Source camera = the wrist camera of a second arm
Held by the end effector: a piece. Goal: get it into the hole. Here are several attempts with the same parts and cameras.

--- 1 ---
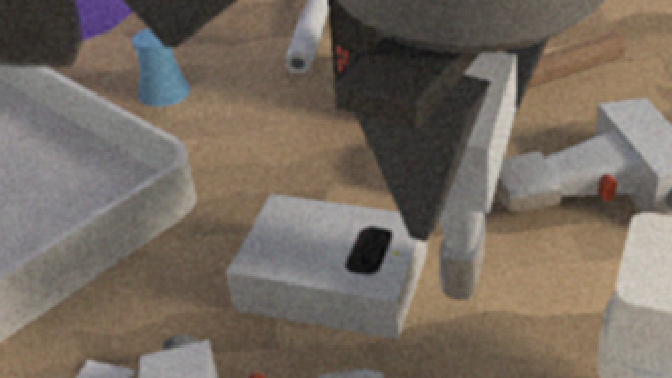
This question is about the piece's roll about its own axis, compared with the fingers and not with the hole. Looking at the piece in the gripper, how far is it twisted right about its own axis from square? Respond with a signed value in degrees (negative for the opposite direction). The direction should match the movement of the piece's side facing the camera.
13.5

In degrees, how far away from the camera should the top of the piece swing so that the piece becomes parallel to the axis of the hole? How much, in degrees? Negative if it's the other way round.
0.0

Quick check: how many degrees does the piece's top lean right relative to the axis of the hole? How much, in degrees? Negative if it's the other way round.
0.0

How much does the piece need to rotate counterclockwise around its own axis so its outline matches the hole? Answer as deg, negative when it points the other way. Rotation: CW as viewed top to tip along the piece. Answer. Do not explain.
-0.9

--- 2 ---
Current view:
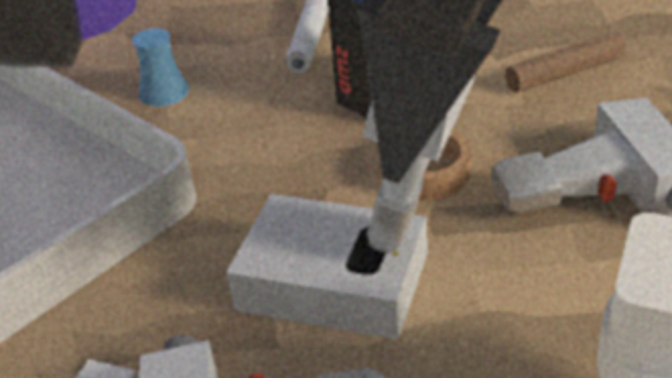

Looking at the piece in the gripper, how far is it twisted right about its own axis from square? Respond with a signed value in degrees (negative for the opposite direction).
0.0

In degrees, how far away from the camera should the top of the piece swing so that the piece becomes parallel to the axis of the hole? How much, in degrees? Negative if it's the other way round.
-1.6

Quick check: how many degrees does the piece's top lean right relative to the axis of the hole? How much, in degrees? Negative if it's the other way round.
13.4

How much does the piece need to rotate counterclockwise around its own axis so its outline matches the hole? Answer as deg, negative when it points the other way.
1.3

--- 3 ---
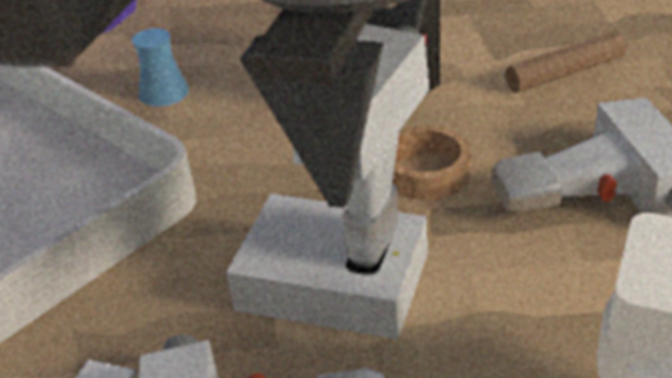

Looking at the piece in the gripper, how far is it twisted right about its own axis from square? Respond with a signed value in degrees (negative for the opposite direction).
-9.1

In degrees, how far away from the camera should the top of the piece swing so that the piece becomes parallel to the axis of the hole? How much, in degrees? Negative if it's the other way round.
0.0

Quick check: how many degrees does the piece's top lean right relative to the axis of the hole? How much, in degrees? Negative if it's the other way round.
0.0

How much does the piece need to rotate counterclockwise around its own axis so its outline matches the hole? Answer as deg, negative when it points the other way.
9.1

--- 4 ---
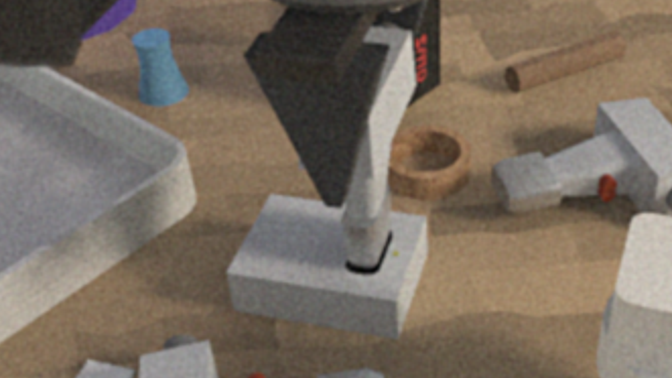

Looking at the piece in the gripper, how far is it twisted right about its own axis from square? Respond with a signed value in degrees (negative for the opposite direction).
0.0

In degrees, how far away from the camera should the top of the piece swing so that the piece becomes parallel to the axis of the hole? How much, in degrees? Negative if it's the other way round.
0.0

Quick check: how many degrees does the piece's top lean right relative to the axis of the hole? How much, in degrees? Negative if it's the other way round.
0.0

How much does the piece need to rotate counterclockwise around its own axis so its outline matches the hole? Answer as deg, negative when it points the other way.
0.0

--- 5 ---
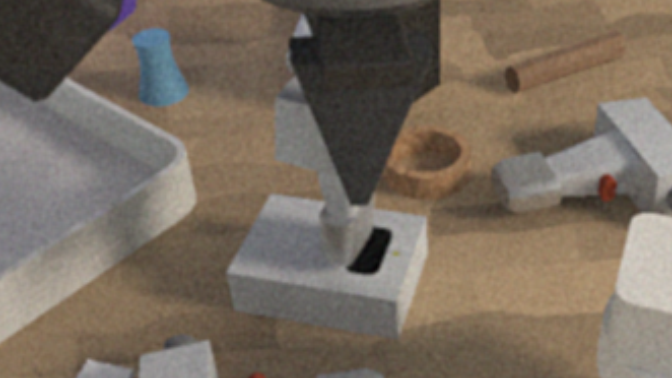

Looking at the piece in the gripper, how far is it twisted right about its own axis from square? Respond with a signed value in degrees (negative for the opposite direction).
-30.1

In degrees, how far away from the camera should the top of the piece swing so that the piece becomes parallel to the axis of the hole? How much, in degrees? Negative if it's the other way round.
0.4

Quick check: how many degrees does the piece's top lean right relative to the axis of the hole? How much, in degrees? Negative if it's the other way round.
3.5

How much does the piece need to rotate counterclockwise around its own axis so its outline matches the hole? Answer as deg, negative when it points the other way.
7.5

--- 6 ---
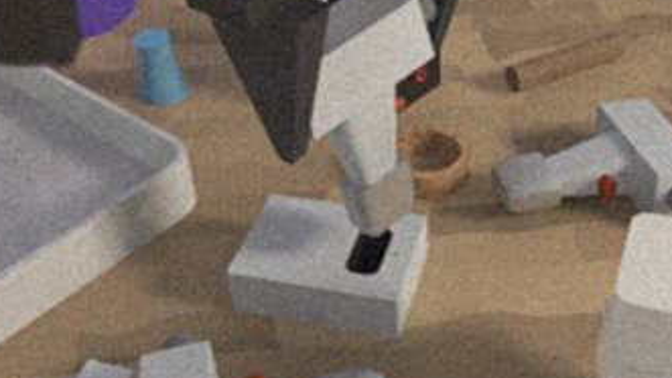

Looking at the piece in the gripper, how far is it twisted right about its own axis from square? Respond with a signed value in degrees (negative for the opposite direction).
-7.4

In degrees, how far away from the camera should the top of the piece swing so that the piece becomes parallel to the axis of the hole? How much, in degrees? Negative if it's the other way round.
-2.4

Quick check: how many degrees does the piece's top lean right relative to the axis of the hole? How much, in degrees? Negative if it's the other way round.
-9.0

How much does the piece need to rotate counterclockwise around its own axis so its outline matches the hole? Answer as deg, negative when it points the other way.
29.4

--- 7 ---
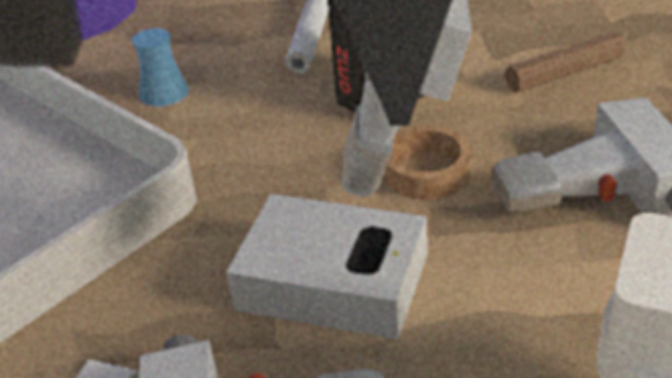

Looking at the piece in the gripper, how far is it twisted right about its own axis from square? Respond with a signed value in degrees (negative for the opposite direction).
0.8

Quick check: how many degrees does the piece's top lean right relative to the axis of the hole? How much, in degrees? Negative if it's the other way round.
19.4

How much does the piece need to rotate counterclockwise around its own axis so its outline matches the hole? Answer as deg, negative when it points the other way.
-15.2

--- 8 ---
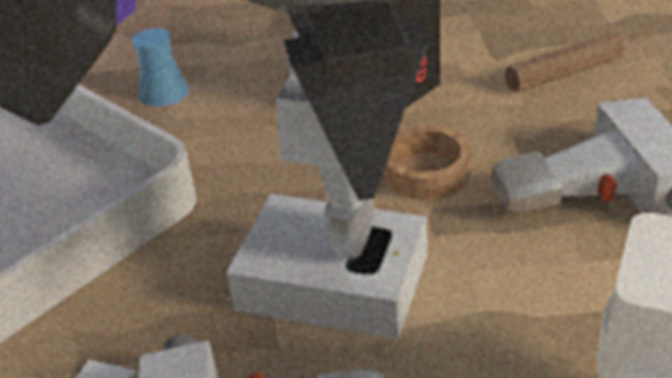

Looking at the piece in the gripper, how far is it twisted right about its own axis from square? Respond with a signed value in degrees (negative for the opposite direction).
-27.0

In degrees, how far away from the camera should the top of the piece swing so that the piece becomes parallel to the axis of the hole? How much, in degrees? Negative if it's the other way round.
0.0

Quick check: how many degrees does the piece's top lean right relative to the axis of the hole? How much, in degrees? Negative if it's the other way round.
0.0

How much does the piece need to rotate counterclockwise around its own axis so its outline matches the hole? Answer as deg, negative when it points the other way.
-0.8
